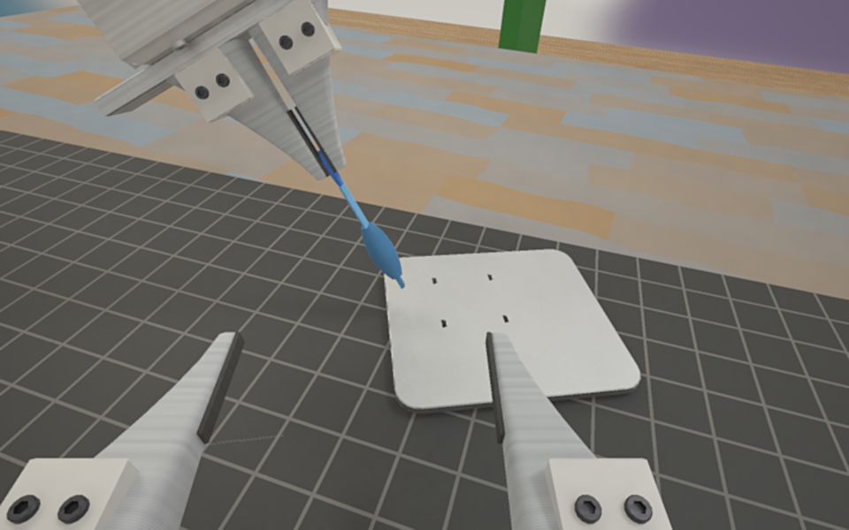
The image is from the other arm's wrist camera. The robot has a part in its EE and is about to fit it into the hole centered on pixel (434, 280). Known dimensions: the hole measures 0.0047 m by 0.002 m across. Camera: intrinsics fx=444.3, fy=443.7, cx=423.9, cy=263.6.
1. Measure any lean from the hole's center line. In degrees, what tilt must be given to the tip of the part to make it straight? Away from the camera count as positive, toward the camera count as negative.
+12°
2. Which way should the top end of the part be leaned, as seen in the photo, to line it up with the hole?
Right
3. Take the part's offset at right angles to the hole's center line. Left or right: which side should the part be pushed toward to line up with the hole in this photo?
right
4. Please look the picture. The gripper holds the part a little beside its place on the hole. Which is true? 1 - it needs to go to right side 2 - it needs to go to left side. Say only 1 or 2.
1
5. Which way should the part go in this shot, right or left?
It should go right.
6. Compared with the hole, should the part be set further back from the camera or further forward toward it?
Further back
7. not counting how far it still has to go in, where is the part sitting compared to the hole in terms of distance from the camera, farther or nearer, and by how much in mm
nearer, 16 mm
